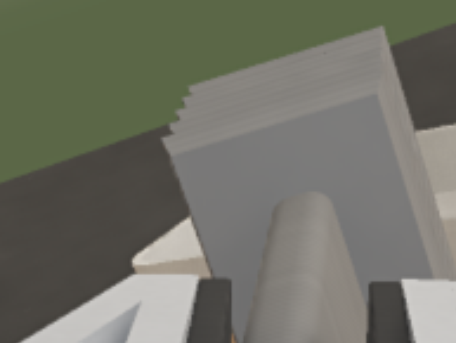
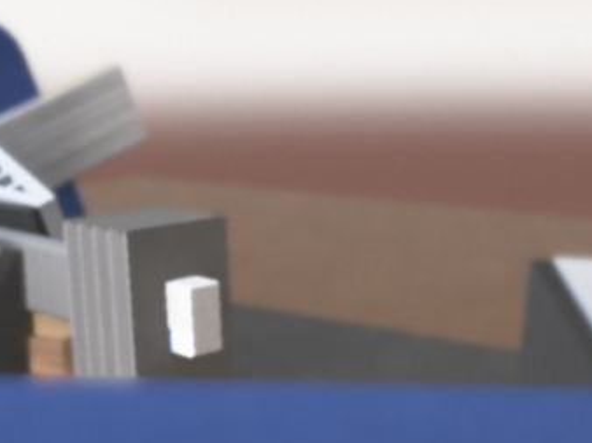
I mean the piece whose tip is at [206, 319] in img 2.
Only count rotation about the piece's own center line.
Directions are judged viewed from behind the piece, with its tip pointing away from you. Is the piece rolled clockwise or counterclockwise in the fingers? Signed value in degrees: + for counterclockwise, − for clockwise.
19.1
